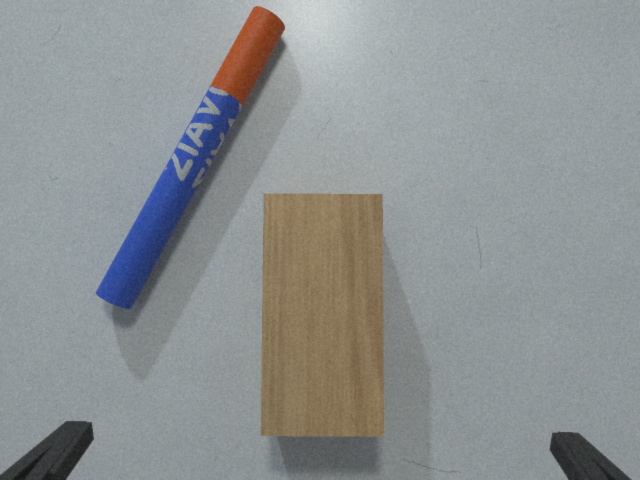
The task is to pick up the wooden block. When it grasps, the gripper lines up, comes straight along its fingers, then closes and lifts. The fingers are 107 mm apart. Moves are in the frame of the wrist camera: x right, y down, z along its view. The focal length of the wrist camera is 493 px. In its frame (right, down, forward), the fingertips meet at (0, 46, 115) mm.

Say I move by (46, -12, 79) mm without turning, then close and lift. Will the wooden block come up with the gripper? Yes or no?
No

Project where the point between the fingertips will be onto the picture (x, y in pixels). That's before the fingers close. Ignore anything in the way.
(436, 324)
